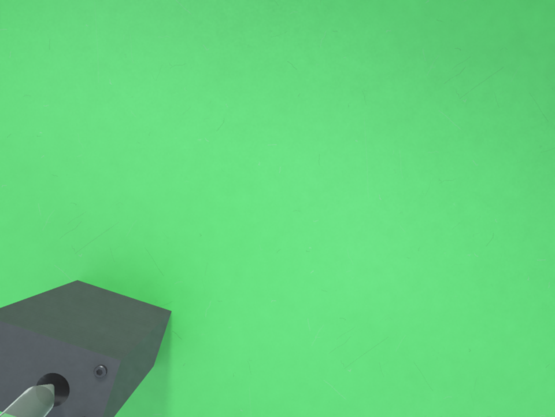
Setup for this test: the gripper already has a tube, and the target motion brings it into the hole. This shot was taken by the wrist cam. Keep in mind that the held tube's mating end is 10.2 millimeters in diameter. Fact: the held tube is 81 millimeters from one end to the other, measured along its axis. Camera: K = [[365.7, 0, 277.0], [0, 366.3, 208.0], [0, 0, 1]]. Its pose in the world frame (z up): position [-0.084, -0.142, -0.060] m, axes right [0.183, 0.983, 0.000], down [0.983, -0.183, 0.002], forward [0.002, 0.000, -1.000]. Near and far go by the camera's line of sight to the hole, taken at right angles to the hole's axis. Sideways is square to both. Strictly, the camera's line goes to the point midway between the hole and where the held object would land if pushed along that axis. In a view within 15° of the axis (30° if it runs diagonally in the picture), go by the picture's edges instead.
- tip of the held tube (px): (50, 387)
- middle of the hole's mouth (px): (52, 389)
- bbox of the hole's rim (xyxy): [35, 372, 69, 406]
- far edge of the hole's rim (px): (39, 400)
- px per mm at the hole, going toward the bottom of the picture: 2.8
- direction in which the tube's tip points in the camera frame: [-0.15, 0.00, 0.99]
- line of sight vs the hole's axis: 38°
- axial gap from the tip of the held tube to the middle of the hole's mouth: 1 mm
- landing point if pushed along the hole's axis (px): (52, 385)
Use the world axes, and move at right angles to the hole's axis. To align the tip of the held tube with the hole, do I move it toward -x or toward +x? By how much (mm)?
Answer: 1 mm +x
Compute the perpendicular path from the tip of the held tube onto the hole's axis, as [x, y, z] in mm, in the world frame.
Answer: [1.4, -0.3, 0.0]
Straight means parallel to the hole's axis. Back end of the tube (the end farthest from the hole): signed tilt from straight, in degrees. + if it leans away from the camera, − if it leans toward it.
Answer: -7°
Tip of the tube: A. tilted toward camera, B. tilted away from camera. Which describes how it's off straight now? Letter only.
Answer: B
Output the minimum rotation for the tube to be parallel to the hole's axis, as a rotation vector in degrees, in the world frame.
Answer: [9, -1, 0]
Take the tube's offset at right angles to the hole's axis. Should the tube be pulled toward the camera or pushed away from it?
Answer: pushed
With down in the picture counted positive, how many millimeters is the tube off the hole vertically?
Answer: -1 mm
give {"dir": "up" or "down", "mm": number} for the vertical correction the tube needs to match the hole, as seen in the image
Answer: {"dir": "down", "mm": 1}
